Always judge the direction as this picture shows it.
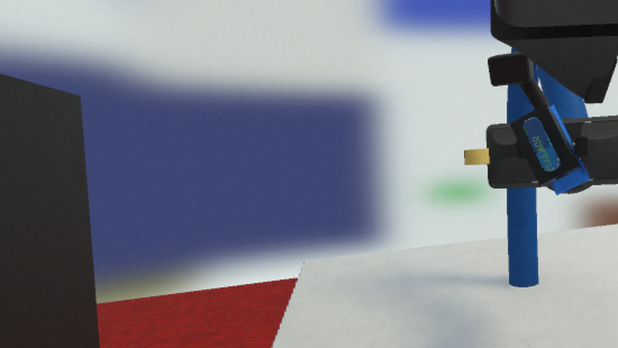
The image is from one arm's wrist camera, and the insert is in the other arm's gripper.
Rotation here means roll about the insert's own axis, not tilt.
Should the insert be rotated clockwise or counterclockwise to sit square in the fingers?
clockwise
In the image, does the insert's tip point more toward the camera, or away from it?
toward
